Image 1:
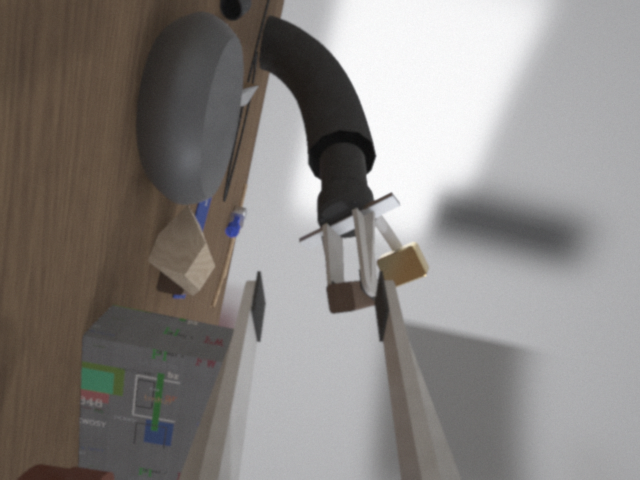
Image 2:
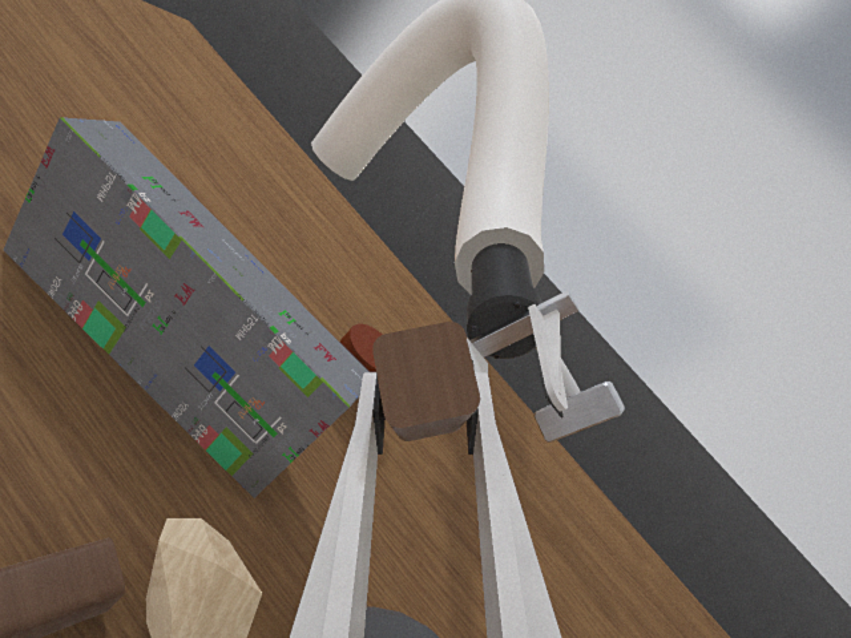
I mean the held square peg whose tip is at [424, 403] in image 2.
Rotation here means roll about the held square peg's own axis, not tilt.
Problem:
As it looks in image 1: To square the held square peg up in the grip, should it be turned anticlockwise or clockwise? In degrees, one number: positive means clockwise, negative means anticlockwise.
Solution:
-12
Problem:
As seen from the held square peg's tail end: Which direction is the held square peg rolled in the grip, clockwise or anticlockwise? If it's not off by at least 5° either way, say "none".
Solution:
Anticlockwise
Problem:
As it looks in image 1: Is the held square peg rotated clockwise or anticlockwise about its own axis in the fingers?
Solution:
Clockwise
